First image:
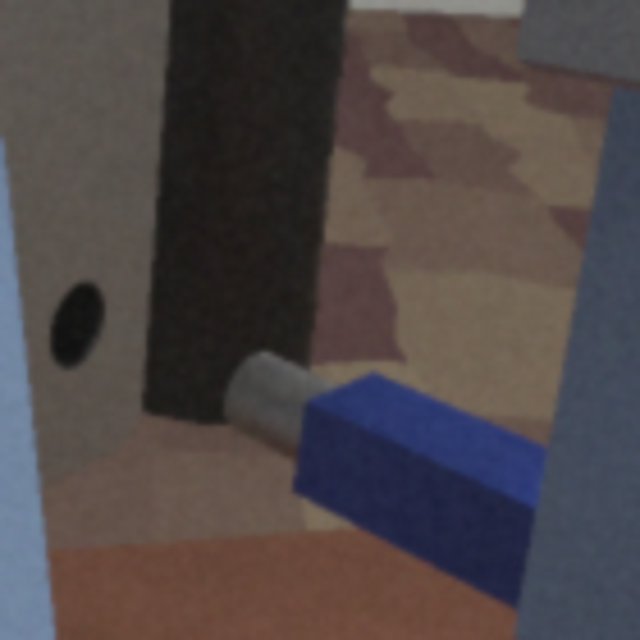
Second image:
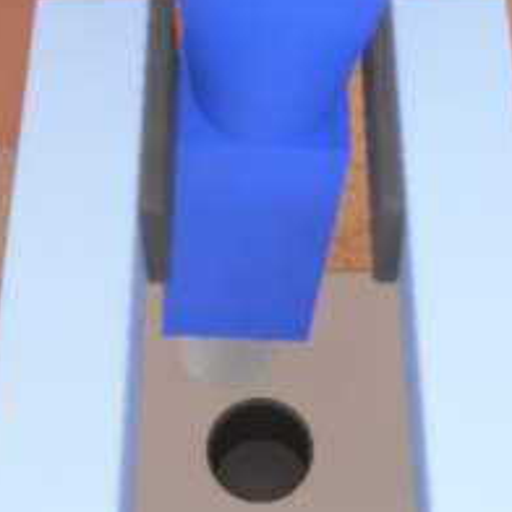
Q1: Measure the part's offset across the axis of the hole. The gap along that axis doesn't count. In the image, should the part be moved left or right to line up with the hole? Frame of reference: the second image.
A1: Right

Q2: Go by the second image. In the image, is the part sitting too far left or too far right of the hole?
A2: Left

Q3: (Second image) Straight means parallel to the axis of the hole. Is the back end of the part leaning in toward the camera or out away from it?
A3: away

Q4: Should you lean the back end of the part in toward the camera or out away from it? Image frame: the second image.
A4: toward

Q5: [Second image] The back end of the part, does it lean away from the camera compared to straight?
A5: Yes

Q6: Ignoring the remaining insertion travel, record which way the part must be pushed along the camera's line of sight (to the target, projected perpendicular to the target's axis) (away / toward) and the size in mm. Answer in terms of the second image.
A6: Toward, 2.3 mm

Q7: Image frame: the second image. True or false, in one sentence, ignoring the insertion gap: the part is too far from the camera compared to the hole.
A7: True, it is too far from the camera.

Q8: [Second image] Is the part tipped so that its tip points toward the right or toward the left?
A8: Its tip points toward the left.

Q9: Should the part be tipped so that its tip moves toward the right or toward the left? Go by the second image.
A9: Its tip should move toward the right.

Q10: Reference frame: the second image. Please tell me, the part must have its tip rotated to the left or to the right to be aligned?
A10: To the right.
